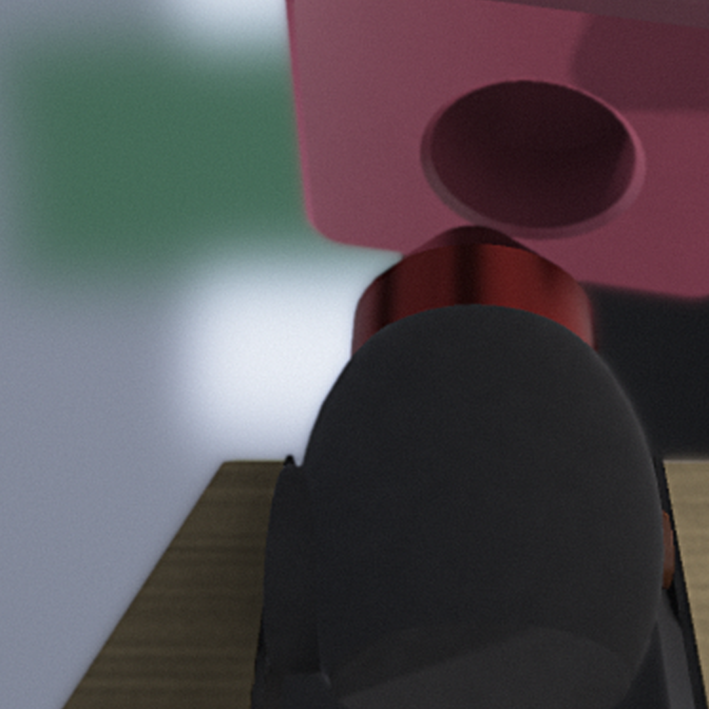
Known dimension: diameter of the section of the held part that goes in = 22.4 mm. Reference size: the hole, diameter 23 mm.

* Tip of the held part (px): (471, 260)
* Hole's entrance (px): (530, 166)
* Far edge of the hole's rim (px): (518, 232)
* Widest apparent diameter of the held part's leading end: 99 px
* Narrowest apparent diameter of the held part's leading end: 68 px
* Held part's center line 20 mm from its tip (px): (474, 431)
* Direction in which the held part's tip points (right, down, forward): [0.01, -0.71, 0.70]
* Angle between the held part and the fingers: 0°

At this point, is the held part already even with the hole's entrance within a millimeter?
No
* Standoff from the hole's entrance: 16.1 mm
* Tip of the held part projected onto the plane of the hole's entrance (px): (491, 147)
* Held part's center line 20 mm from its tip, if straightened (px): (439, 438)
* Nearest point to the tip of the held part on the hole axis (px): (514, 279)

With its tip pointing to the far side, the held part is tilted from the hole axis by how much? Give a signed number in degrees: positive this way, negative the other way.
+5

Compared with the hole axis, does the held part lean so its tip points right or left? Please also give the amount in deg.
8° left

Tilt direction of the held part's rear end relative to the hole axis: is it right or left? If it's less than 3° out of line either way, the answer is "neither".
Right

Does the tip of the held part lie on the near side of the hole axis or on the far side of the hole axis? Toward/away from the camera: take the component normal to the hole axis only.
Near side

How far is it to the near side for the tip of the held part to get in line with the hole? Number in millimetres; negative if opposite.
-1.9
